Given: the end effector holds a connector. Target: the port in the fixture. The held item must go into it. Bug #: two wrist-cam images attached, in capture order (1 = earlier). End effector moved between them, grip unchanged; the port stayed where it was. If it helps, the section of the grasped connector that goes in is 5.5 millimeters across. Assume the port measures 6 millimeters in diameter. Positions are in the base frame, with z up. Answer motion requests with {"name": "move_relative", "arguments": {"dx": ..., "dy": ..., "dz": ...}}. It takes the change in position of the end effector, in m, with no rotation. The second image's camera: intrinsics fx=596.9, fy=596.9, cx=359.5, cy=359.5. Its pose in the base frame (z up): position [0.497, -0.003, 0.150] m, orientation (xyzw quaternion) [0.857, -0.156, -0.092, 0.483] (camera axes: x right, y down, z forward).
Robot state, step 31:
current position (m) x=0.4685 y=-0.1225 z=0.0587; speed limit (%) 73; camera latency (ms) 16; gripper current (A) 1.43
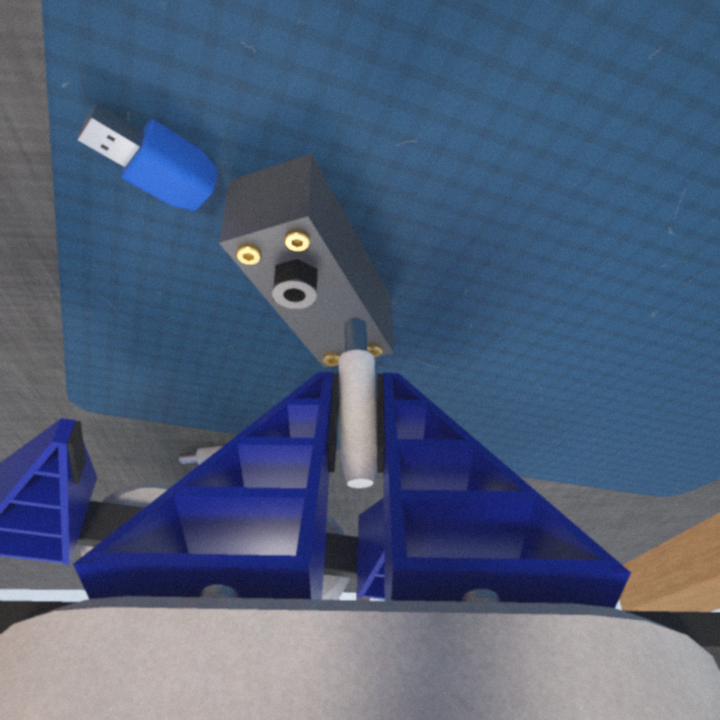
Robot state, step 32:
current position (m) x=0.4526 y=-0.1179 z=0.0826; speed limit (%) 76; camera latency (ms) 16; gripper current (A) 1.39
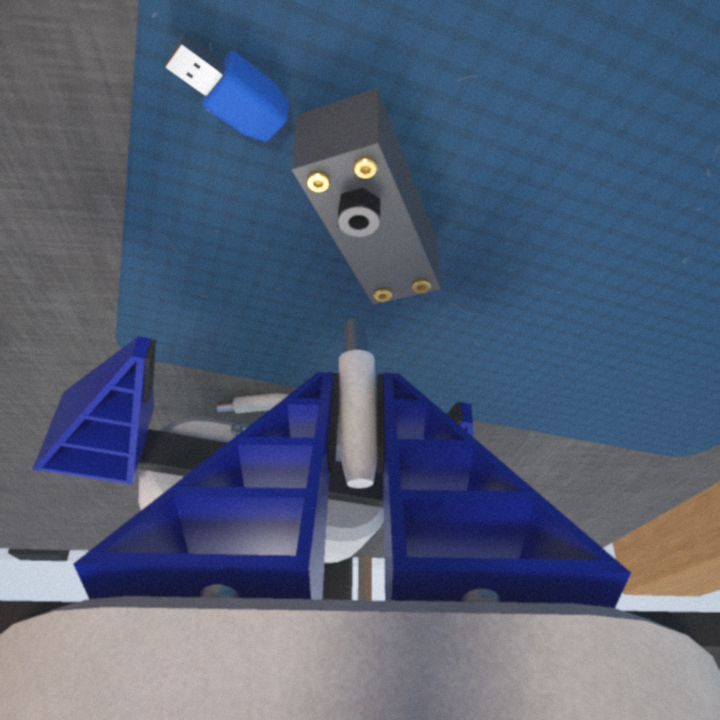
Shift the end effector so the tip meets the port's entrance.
{"name": "move_relative", "arguments": {"dx": 0.0003, "dy": -0.0007, "dz": -0.0345}}
